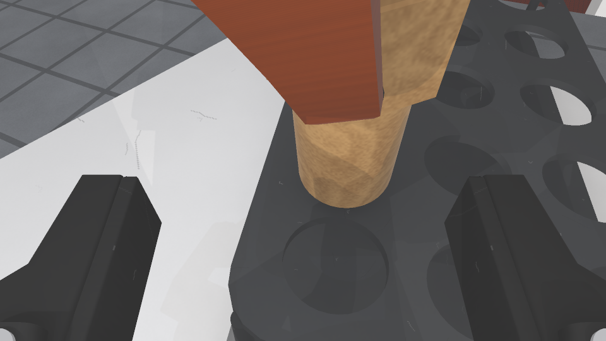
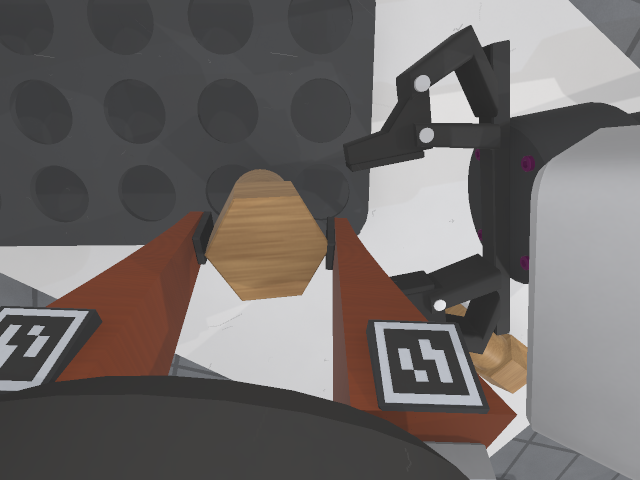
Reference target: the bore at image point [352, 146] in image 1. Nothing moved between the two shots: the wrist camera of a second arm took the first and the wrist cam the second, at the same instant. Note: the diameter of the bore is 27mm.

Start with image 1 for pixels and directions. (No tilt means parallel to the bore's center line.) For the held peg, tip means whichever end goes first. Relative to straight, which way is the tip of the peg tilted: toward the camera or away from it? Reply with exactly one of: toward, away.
away
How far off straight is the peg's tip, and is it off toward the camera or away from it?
10.7°, away from the camera
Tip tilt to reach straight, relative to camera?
10.7° toward the camera.
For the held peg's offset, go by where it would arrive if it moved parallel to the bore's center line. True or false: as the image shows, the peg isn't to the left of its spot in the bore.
False
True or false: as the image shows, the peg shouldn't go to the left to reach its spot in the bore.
True
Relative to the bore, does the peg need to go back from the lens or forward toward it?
Back from the lens, 13.6 mm.
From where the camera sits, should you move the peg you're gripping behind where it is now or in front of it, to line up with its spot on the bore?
Behind
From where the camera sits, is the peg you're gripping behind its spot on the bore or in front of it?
In front
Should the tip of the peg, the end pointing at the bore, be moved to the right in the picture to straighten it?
No
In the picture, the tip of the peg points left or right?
right
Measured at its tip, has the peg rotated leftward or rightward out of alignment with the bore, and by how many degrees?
Rightward, 3.2°
